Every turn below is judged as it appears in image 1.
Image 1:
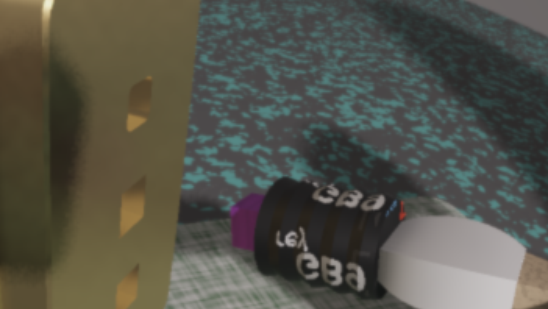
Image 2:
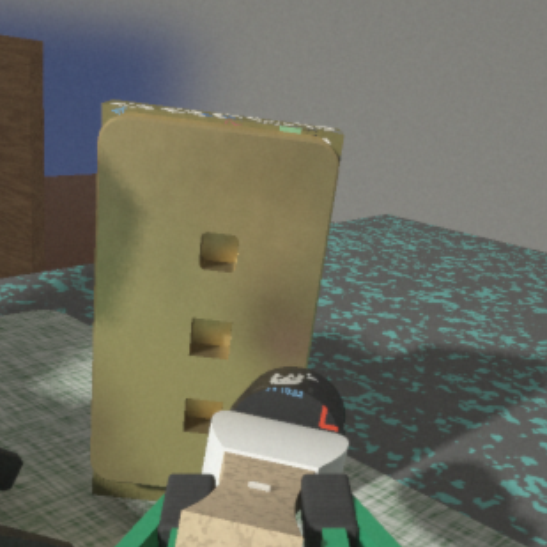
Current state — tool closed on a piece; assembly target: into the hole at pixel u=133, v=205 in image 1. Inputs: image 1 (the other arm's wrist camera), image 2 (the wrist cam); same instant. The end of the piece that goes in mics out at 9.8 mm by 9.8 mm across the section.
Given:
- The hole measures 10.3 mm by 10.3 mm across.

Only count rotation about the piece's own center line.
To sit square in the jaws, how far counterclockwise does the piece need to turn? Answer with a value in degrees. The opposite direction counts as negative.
11
